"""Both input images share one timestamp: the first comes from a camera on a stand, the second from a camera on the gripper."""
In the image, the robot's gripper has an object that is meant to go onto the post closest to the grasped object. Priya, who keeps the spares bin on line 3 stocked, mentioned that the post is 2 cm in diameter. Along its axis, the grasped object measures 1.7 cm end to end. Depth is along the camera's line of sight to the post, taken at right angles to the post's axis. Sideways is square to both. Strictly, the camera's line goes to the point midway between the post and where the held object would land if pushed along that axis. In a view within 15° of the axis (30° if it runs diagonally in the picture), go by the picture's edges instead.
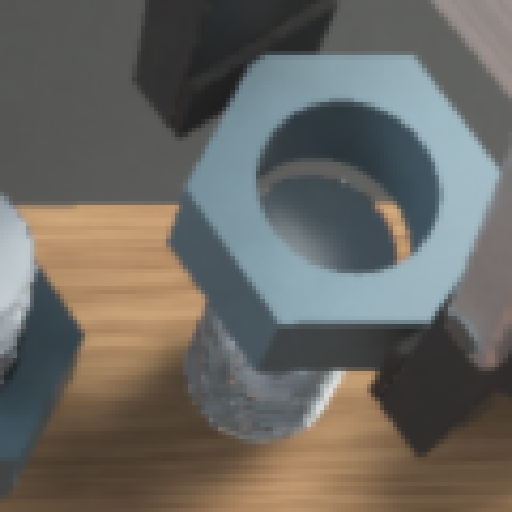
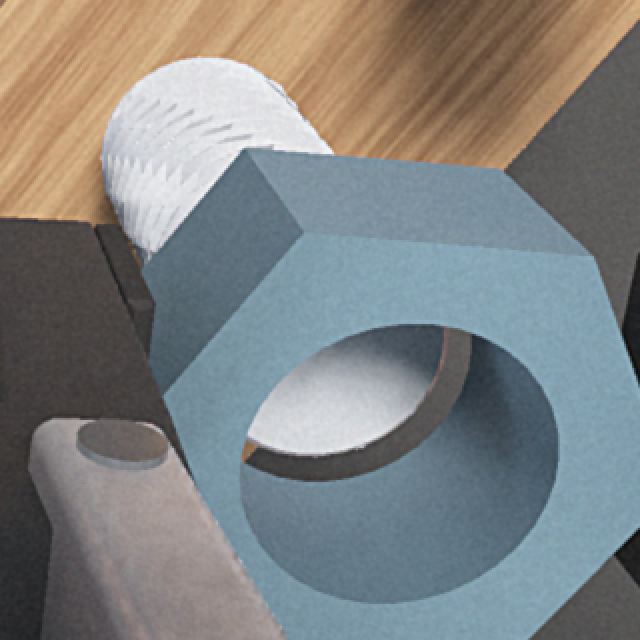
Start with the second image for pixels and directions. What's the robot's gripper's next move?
It's lined up and straight, so push it straight on.
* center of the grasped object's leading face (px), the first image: [321, 241]
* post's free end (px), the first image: [318, 248]
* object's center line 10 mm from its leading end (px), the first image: [337, 209]
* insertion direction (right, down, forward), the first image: [-0.10, 0.47, 0.88]
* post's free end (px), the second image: [322, 346]
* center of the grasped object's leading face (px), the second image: [329, 357]
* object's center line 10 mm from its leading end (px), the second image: [367, 419]
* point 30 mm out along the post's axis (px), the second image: [453, 554]
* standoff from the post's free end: 2.0 mm
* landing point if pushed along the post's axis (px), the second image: [322, 346]
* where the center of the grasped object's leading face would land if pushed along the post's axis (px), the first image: [318, 247]
